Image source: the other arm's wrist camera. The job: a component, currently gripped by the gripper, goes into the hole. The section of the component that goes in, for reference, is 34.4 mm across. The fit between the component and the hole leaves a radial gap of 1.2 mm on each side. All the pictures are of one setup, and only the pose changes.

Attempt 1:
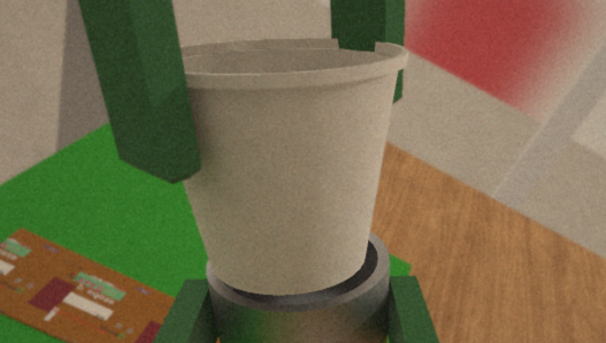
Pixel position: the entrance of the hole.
(298, 258)

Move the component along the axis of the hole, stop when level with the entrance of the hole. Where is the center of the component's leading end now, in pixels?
(289, 262)

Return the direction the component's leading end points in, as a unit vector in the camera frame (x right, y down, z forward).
[0.02, 0.87, 0.49]

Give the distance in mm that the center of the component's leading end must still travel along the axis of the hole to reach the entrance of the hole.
2.0 mm

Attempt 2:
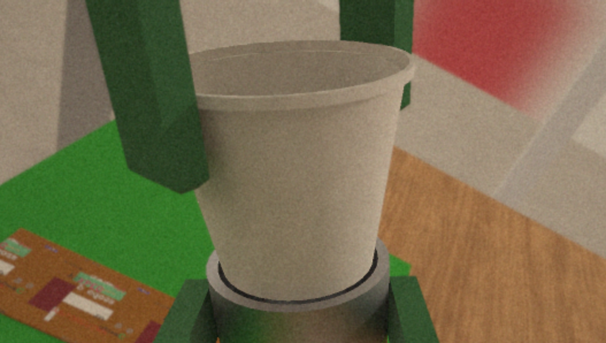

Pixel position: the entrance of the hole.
(298, 258)

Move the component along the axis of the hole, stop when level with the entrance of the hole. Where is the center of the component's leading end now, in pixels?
(298, 258)

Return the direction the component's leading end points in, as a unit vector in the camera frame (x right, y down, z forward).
[0.04, 0.84, 0.54]

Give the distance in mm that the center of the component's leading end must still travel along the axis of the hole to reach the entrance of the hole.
0.2 mm

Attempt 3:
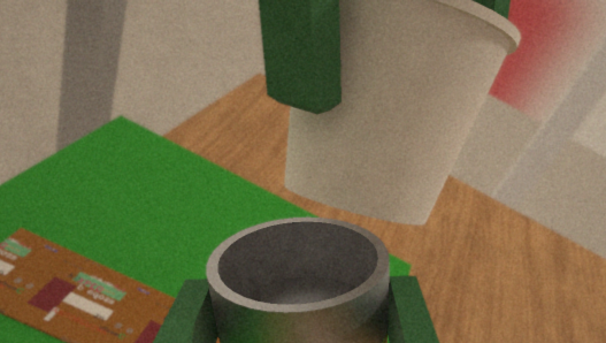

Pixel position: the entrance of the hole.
(298, 258)

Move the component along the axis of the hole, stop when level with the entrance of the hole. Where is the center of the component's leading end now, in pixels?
(355, 235)

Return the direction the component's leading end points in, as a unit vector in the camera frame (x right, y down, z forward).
[-0.25, 0.93, 0.25]

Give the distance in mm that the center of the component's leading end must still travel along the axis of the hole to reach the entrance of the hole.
8.6 mm

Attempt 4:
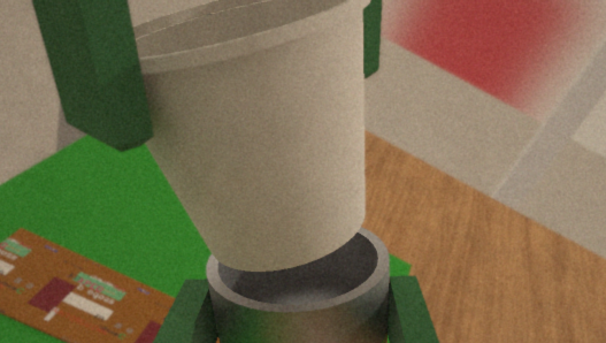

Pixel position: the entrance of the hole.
(298, 258)

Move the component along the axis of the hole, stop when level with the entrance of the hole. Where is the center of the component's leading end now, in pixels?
(290, 262)

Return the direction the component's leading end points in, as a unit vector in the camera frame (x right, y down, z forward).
[0.19, 0.80, 0.57]

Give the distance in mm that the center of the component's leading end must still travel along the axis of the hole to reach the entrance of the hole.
9.6 mm
